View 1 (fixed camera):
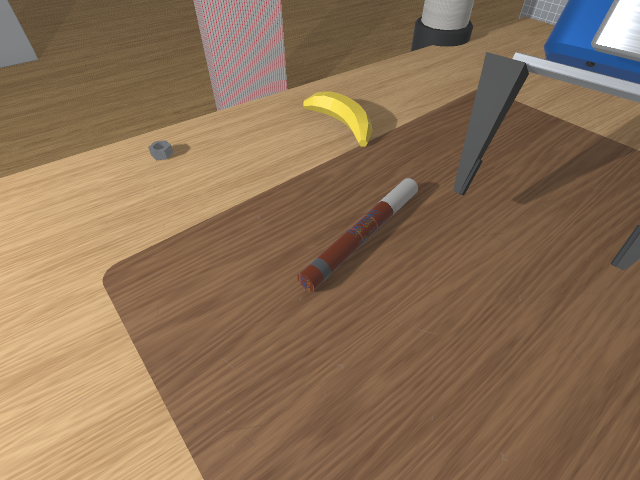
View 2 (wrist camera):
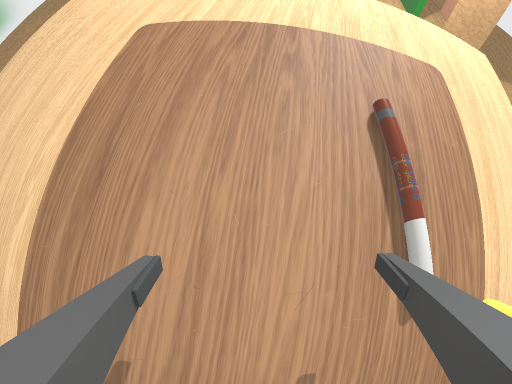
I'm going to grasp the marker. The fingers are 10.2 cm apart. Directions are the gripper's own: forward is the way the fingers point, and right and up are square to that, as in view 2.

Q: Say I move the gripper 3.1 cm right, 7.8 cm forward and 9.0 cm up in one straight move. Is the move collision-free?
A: Yes
